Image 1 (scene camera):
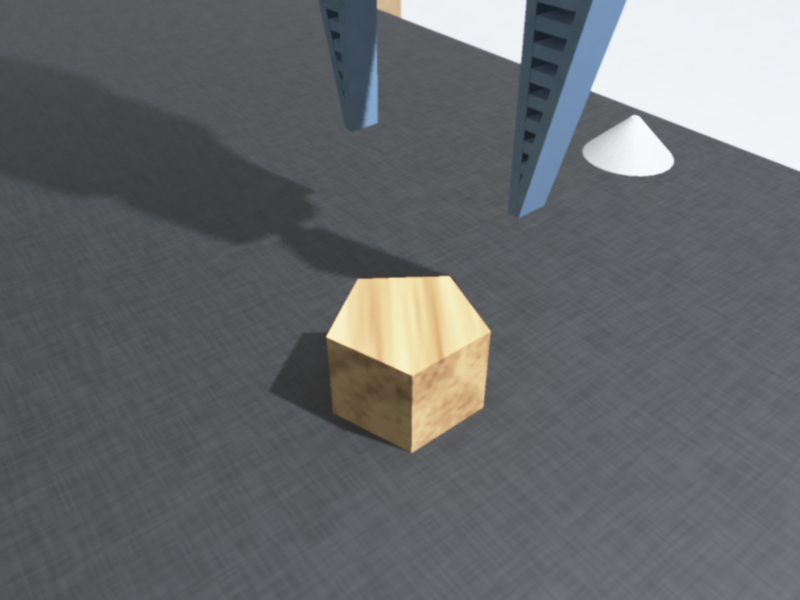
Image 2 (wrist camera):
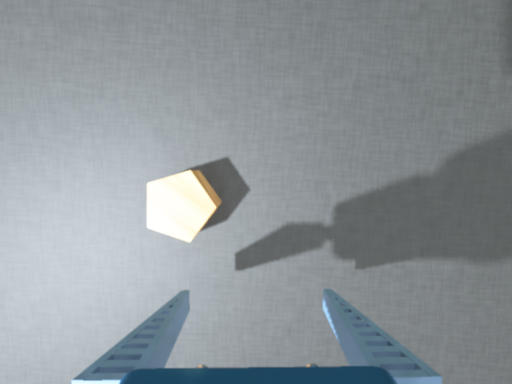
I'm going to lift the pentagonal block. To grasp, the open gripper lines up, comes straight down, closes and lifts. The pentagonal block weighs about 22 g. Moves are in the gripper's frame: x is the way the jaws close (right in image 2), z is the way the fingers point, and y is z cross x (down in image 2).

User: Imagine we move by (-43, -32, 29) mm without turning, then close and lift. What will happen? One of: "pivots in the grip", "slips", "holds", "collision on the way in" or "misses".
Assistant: slips

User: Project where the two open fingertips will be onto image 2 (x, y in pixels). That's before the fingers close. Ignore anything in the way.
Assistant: (134, 234) and (249, 233)

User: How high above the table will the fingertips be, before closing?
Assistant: 11 mm
